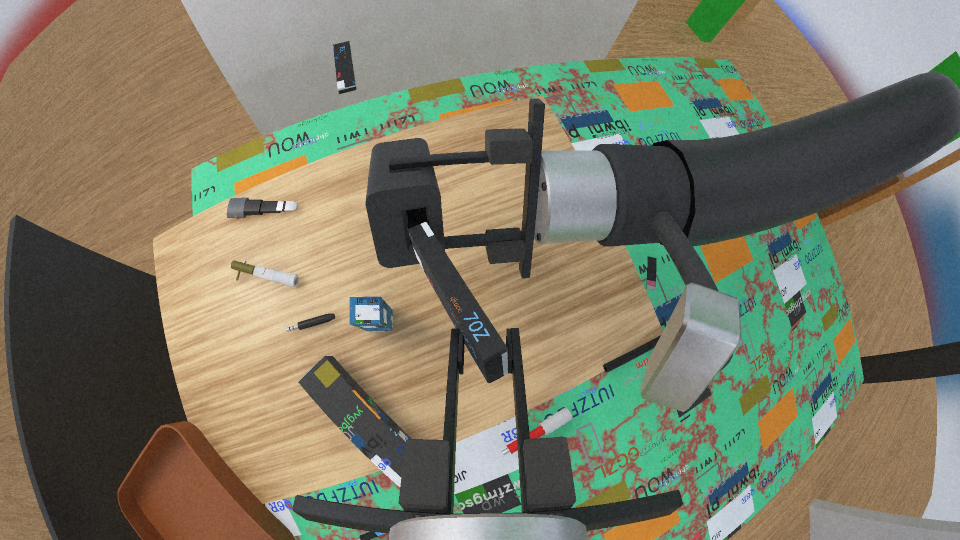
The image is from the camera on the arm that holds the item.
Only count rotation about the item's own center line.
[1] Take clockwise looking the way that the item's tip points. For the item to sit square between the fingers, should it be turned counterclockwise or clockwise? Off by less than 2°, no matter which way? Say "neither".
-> clockwise
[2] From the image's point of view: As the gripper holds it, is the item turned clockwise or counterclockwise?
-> counterclockwise
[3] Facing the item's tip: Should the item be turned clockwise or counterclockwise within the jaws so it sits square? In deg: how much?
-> counterclockwise, 5°
